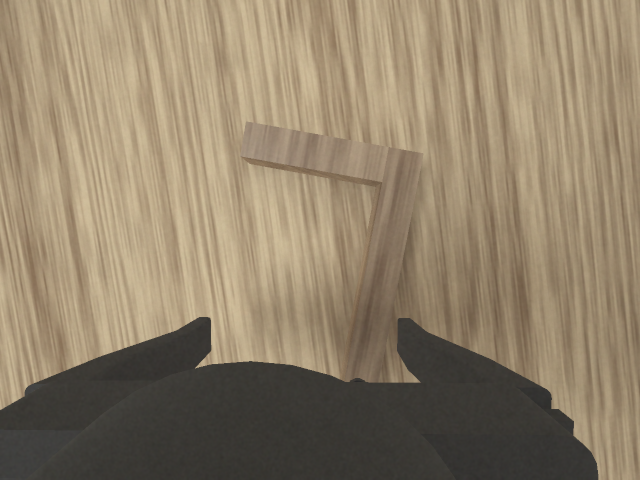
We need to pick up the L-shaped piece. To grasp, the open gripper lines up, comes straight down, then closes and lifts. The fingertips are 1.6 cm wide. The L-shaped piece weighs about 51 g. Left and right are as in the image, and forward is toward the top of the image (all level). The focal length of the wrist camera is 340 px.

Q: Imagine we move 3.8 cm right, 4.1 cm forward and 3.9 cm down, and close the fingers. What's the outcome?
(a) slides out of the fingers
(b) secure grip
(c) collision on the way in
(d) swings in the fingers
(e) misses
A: b

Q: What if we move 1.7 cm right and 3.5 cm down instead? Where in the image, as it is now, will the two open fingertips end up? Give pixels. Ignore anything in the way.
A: [264, 314] and [416, 314]
